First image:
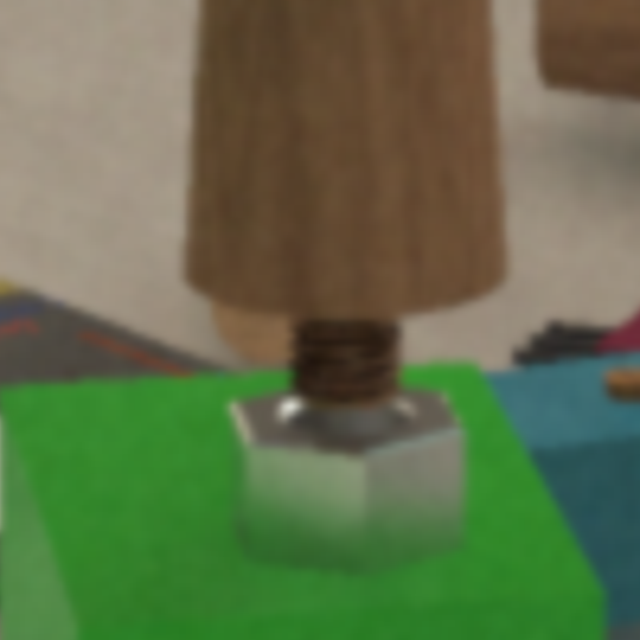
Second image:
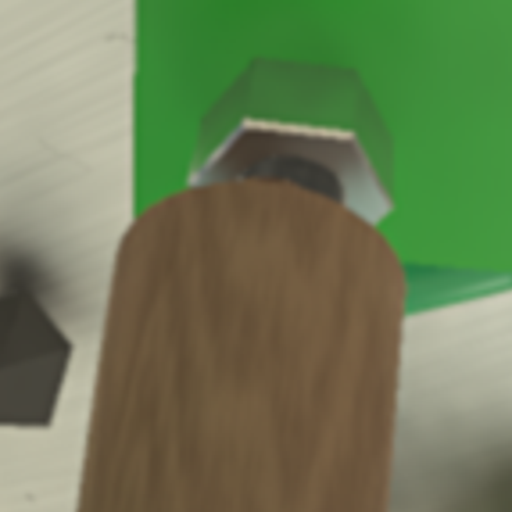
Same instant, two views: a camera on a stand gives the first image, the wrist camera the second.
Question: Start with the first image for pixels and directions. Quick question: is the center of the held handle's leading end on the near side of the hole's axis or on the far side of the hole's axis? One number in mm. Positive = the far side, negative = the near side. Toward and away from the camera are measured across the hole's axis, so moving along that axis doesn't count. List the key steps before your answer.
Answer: The first image: leading end at [346, 394], hole at [347, 414]
The second image: leading end at [268, 209], hole at [290, 197]
Let g be the gap along the axis, d the offset away from the first image's camera, and s the offset to the right in the first image
s ≈ -0.1 mm
In the first image it looks 1.7 mm out along the axis: 0.95 g + 0.31 d = 1.7
In the second image it looks -2.1 mm across the axis (right is positive): 0.99 d - 0.16 s = -2.1
Solving: g = 2.5 mm, d = -2.1 mm
So: -2.1
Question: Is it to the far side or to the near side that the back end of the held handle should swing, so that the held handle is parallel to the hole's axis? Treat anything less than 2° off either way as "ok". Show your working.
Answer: If it were straight, the held handle would be seen about 72° from end-on
It's seen about 72° from end-on
Its back end leans 72 - 72 = 0°
So: ok
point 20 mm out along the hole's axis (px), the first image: [346, 191]
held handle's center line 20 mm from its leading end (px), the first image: [345, 169]
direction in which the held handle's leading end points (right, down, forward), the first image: [-0.02, 0.98, 0.21]
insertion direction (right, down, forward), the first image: [-0.02, 0.98, 0.21]
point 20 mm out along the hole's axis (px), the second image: [275, 347]
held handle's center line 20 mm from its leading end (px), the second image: [249, 363]
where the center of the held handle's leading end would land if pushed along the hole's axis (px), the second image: [270, 192]
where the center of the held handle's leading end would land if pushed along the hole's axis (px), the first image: [346, 422]
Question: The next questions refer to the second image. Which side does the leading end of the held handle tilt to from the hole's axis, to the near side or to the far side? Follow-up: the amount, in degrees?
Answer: 0°
